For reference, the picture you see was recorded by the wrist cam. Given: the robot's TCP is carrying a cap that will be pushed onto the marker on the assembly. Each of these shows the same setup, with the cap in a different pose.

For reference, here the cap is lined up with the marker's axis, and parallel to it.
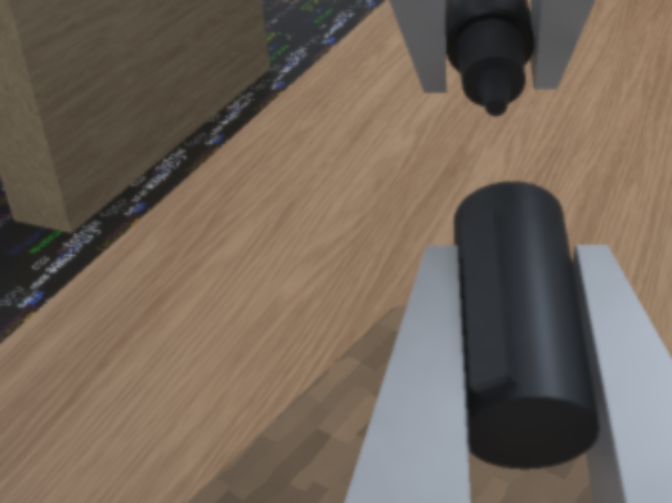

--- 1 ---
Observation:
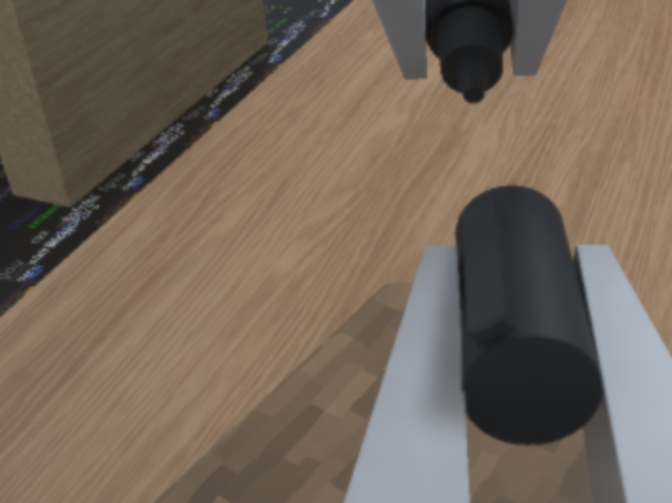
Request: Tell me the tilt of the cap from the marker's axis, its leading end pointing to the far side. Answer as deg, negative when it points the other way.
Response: +17.1
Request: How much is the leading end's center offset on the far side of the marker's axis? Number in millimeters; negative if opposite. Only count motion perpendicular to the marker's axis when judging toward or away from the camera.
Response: +2
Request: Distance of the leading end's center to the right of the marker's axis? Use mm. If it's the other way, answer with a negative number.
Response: +4
